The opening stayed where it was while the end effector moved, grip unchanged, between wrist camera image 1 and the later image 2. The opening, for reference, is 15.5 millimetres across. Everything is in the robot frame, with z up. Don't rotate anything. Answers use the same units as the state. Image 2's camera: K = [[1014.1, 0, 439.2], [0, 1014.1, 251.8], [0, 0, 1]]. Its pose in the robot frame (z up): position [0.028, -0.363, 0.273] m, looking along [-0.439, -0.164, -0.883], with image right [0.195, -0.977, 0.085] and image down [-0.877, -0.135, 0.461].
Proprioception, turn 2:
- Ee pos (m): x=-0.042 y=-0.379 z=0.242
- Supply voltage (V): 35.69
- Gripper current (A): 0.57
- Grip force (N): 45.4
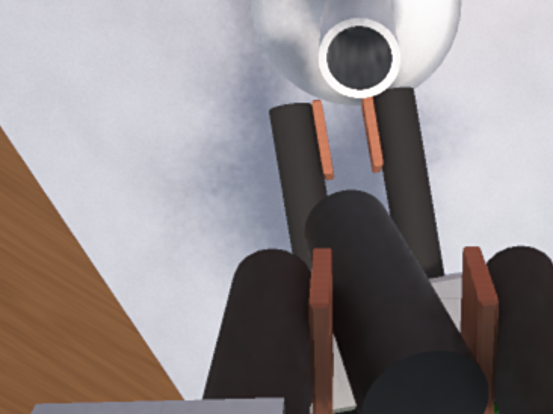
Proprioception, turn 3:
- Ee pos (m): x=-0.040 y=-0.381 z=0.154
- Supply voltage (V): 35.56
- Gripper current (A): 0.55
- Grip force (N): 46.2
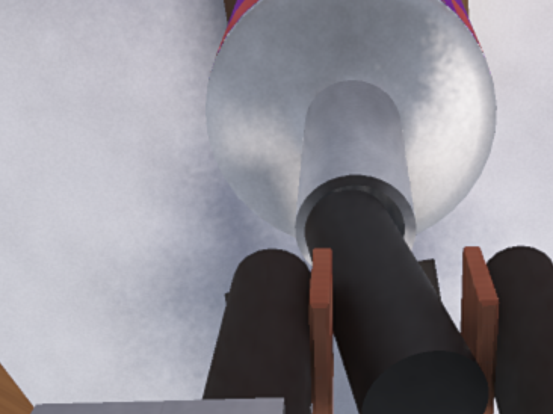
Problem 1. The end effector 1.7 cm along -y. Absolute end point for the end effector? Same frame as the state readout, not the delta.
x=-0.040 y=-0.398 z=0.154

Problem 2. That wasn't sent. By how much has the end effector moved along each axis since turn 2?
x=0.002 y=-0.002 z=-0.088
